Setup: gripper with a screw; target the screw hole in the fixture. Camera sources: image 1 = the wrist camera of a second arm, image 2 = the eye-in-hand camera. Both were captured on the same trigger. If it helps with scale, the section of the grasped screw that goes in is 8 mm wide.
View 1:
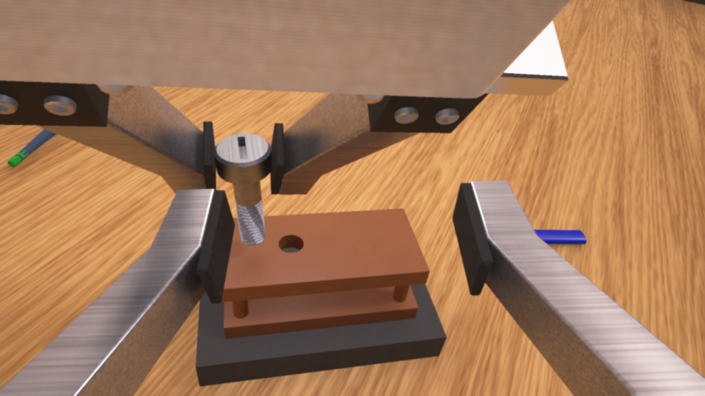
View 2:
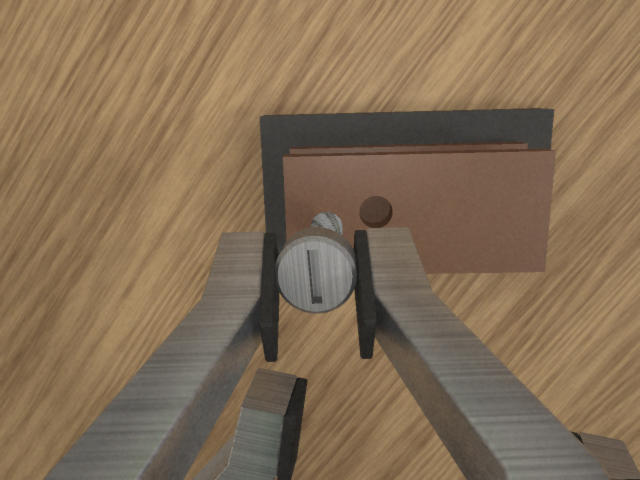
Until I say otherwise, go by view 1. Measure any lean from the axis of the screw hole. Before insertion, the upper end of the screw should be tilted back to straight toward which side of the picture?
Right
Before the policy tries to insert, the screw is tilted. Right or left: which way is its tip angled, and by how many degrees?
Right, 3 degrees
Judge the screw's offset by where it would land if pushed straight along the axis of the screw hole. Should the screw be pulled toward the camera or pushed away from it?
pushed
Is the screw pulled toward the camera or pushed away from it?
pulled
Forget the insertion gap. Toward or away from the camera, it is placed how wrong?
Too much toward the camera
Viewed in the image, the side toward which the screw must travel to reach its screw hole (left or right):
Right
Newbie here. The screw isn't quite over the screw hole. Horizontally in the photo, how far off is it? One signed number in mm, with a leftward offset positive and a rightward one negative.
+12.3 mm
